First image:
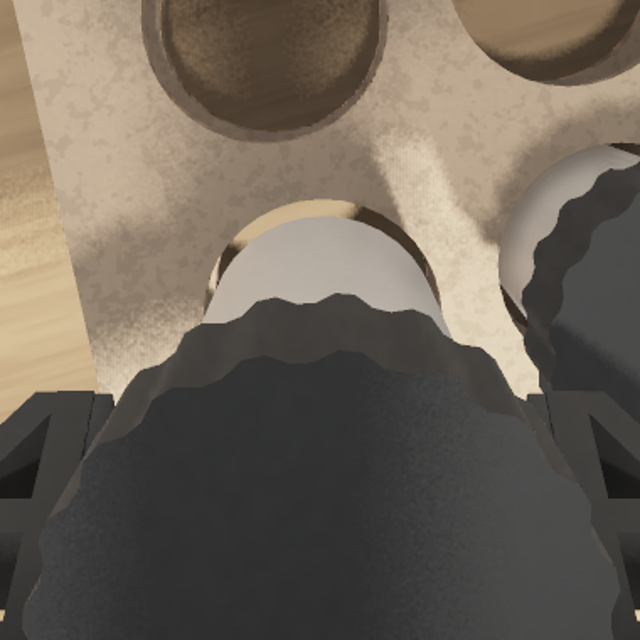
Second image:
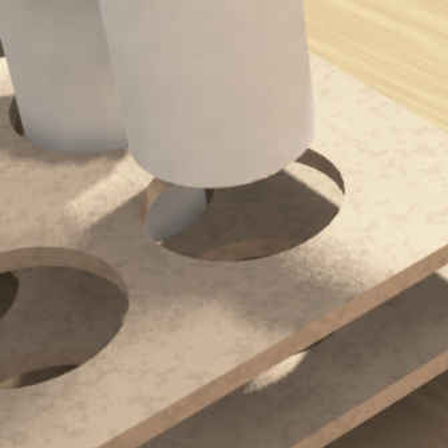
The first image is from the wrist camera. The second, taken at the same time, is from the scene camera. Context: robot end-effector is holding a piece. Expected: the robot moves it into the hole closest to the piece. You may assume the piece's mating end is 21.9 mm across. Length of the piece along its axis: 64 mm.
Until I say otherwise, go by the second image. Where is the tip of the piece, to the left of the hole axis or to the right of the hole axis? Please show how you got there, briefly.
Leading end at [224, 138], hole at [242, 197]
Gap along the axis ≈ 8.9 mm
Pushed straight in, it lands at [234, 200]
Its miss has a component of 8.6 px to the left
Scale that way ≈ 8.38 px/mm
Offset = 8.6 / 8.38 = 1.0 mm
So: Left
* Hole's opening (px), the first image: [322, 318]
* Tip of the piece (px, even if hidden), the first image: [323, 327]
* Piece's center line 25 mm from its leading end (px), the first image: [323, 400]
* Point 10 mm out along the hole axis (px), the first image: [322, 340]
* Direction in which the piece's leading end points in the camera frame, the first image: [0.00, -0.15, 0.99]
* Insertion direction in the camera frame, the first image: [0.00, -0.15, 0.99]
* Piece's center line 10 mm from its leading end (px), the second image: [212, 65]
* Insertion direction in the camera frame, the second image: [0.06, 0.76, 0.64]
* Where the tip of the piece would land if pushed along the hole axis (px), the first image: [323, 307]
